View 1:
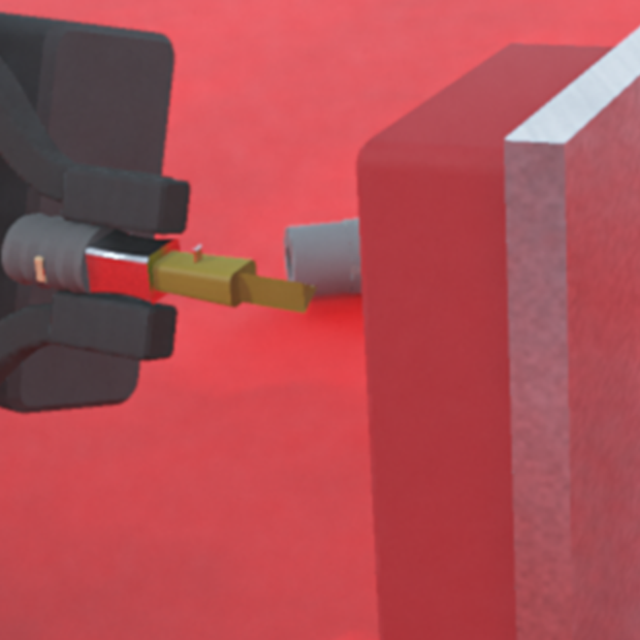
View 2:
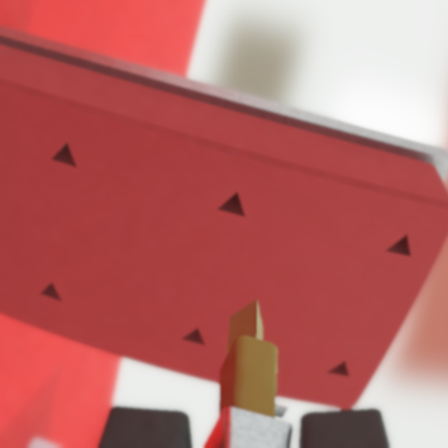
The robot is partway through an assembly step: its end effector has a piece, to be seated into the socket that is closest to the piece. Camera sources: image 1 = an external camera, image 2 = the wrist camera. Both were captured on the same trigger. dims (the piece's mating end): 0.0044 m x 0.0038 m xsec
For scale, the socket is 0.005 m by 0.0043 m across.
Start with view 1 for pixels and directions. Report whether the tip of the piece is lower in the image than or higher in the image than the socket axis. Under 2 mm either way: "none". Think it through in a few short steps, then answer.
Tip at (308, 294), socket at (493, 345)
Gap along the axis ≈ 25.0 mm
Pushed straight in, it lands at (491, 308)
Its miss has a component of 36.4 px up in the image
Scale that way ≈ 7.86 px/mm
Offset = 36.4 / 7.86 = 4.6 mm
So: higher

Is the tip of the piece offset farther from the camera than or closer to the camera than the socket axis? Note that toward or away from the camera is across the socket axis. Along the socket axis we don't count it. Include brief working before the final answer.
View 1: tip at (308, 294), socket at (493, 345)
View 2: tip at (249, 313), socket at (233, 206)
Let g be the gap along the axis, d the offset away from view 1's camera, and s the offset downward in view 1
s ≈ -4.6 mm
In view 1 it looks 24.6 mm out along the axis: 0.96 g - 0.29 d = 24.6
In view 2 it looks 13.0 mm out along the axis: 0.5 g - 0.82 d + 0.27 s = 13.0
Solving: g = 25.0 mm, d = -2.1 mm
So: closer

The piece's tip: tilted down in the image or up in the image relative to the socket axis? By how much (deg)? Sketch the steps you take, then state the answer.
Tip at (308, 294)
30 mm back along its center line: (116, 262)
If it were straight, that would be at (103, 277)
The difference has a component of 16.4 px up in the image
At about 7.36 px/mm, that's 16.4 / 7.36 = 2.2 mm
Its back end leans asin(2.2 / 30) = 4° that way, so its tip points down in the image
So: 4 deg down

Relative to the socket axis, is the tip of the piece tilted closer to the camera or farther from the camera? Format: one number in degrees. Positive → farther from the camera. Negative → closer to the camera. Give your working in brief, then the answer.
Tip at (308, 294)
30 mm back along its center line: (116, 262)
If it were straight, that would be at (103, 277)
The difference has a component of 10.5 px farther from the camera
At about 3.52 px/mm, that's 10.5 / 3.52 = 3.0 mm
Its back end leans asin(3.0 / 30) = 6° that way, so its tip points closer to the camera
So: -6

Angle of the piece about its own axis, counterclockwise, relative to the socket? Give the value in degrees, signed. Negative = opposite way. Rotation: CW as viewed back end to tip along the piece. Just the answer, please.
-6
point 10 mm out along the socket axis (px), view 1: (419, 339)
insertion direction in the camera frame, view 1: [0.95, 0.07, -0.30]
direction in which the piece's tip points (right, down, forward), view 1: [0.91, 0.13, -0.39]
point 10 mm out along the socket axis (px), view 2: (225, 238)
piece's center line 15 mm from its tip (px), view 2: (247, 392)
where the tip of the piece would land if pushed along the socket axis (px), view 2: (262, 215)

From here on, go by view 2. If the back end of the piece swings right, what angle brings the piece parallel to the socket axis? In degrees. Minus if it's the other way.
-3

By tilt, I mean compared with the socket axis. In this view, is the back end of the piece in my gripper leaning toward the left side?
No
